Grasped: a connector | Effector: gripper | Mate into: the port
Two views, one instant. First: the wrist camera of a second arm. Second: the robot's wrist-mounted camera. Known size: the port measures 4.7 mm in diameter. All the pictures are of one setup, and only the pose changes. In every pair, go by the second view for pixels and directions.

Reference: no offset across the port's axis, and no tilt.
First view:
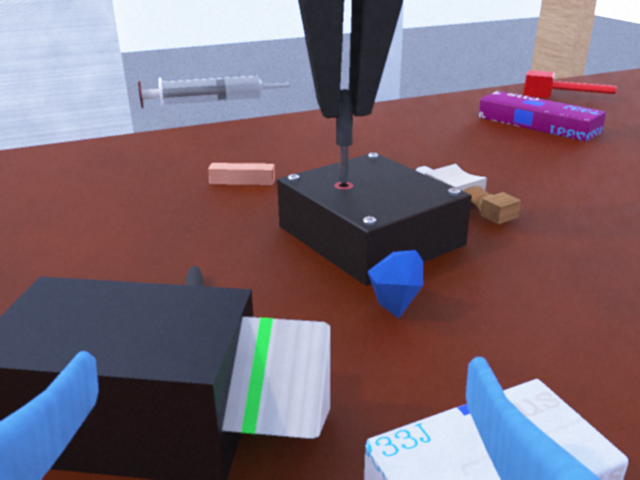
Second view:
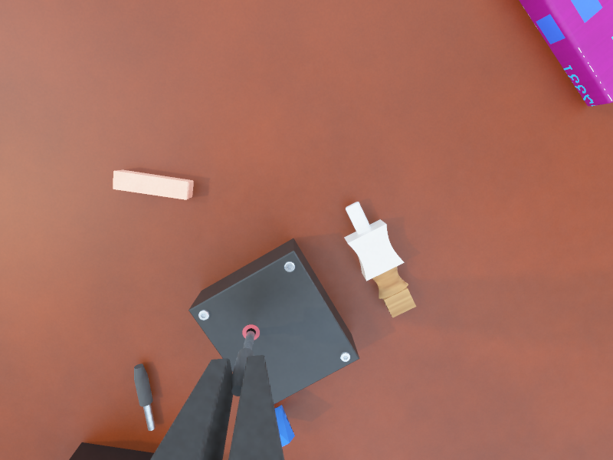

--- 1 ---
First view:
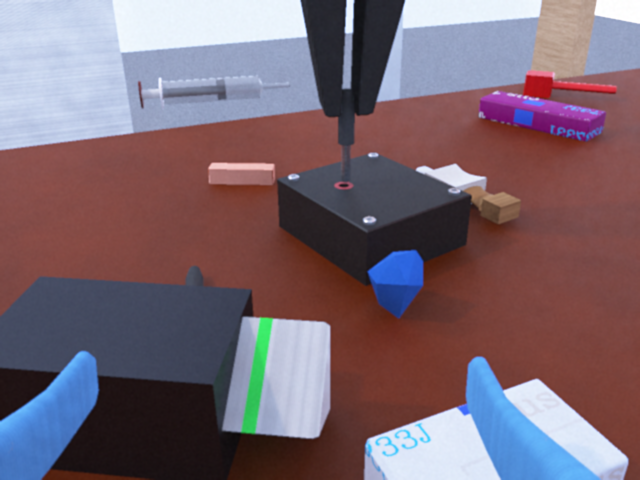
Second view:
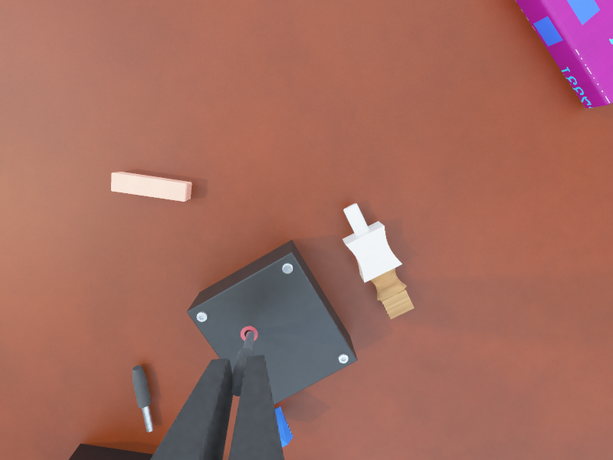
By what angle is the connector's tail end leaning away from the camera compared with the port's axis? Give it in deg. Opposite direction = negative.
0.0
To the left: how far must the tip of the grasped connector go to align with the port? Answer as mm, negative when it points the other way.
0.7
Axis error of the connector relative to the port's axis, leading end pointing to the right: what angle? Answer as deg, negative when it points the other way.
0.0
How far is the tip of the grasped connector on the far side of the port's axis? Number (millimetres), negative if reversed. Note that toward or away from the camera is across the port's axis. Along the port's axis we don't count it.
-1.1

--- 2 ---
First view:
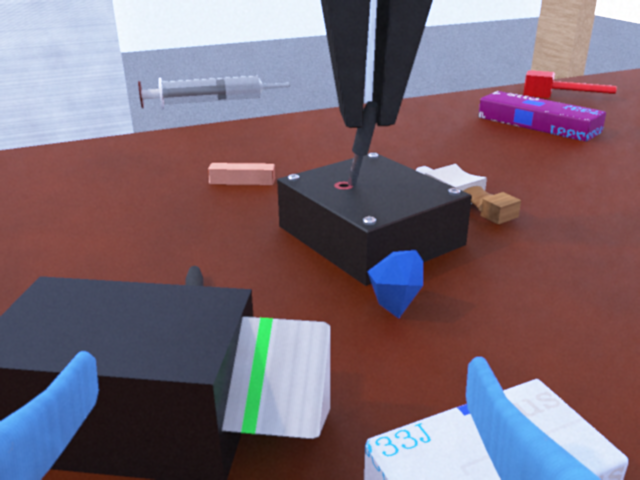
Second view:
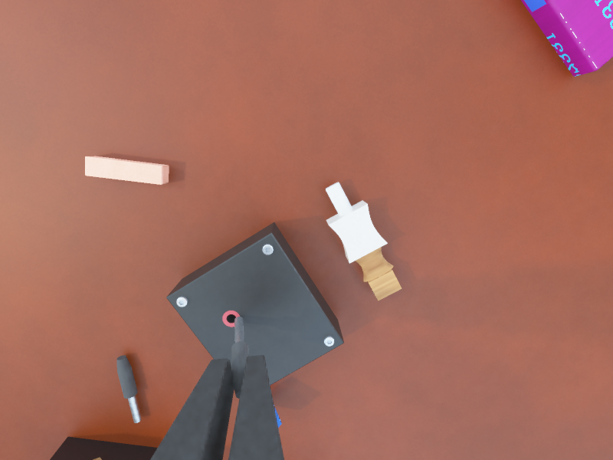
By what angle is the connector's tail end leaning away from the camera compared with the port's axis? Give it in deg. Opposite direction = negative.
11.3
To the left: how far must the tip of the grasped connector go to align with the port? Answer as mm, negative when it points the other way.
3.3
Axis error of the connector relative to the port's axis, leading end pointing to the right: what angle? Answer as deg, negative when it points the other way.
-13.6
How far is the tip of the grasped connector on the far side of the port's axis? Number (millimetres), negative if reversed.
-1.2

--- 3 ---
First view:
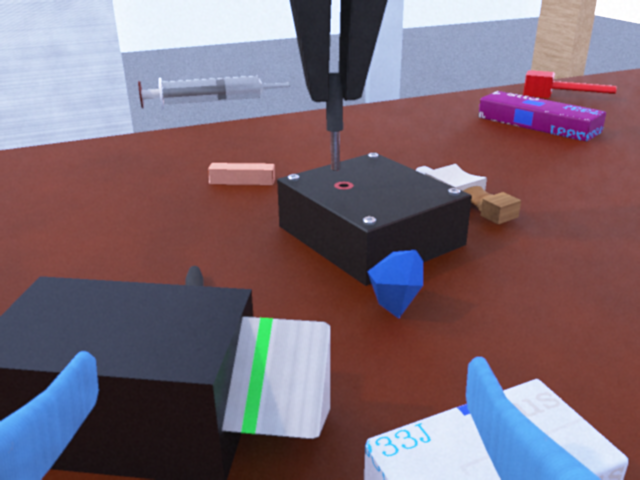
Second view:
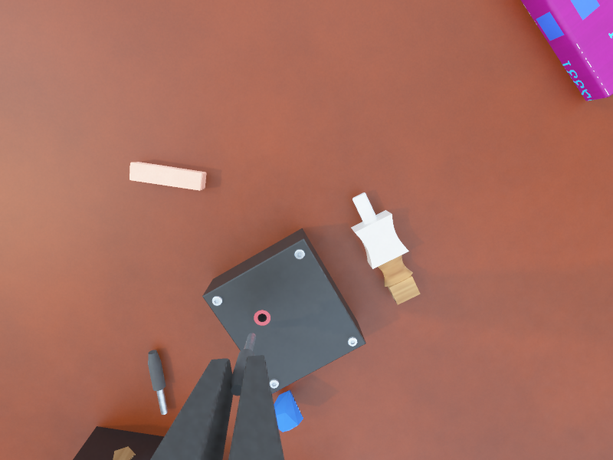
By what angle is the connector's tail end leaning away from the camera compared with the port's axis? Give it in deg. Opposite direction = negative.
-1.8
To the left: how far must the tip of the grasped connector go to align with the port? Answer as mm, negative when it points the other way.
-3.1
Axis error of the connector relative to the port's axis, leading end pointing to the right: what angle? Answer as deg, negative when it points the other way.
1.5
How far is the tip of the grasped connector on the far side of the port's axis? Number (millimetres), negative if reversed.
5.5

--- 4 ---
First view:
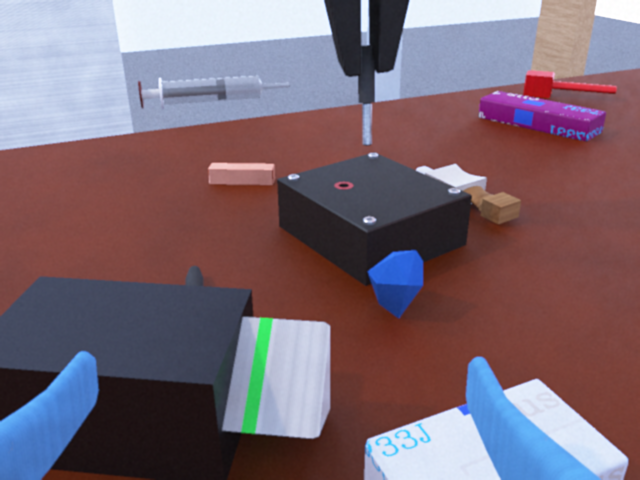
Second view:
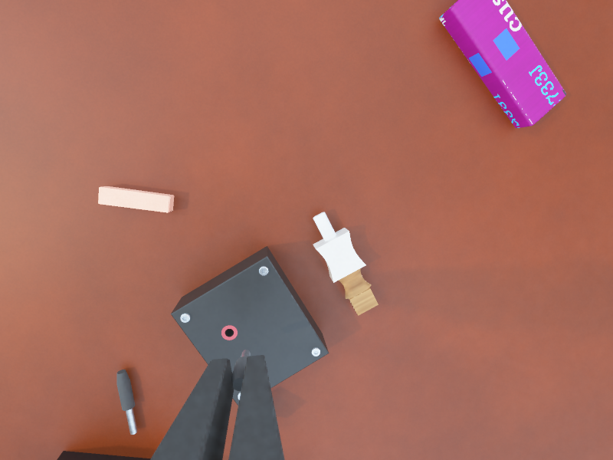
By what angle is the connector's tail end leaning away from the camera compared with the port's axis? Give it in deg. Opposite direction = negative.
-14.2
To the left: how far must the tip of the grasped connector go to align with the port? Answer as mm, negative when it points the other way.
9.9
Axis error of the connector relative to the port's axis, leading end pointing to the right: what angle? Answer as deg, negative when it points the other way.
2.5
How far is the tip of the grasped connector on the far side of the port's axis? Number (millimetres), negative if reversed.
0.0
